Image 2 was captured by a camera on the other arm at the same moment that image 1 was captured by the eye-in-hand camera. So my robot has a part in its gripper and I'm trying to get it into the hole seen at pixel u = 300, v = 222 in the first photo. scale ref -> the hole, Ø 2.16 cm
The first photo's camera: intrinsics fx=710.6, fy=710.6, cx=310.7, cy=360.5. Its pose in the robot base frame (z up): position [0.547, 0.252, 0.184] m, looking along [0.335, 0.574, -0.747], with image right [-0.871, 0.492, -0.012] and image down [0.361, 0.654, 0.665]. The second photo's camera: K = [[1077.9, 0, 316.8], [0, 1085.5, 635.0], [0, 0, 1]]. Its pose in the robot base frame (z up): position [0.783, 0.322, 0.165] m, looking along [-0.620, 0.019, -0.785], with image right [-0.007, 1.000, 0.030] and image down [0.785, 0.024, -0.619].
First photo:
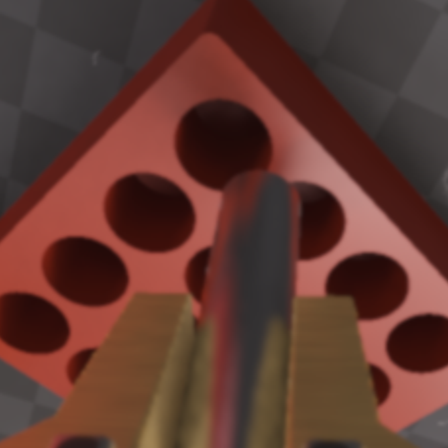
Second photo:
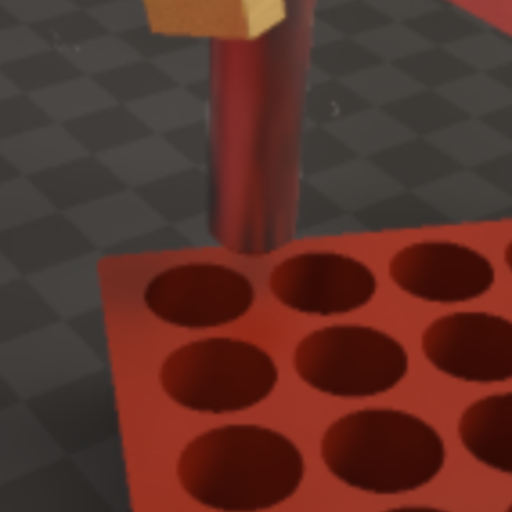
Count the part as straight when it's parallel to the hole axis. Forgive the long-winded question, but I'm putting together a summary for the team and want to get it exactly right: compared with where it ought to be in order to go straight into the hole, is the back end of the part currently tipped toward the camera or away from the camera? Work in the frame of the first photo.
Away
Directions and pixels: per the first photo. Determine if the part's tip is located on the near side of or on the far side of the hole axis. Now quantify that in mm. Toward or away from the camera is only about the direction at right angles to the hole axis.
Near side, 10.8 mm
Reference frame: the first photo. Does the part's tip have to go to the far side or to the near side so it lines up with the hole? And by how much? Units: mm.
Far side, 10.8 mm
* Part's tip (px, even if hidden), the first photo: (261, 200)
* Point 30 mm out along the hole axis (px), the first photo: (297, 299)
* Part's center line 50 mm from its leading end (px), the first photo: (241, 371)
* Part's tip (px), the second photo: (251, 235)
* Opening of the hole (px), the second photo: (322, 282)
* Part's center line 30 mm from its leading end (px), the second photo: (258, 78)
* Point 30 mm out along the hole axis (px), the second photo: (328, 134)
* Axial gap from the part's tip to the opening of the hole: 10.6 mm
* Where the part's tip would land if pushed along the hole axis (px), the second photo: (252, 284)
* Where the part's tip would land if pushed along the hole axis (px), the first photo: (264, 176)
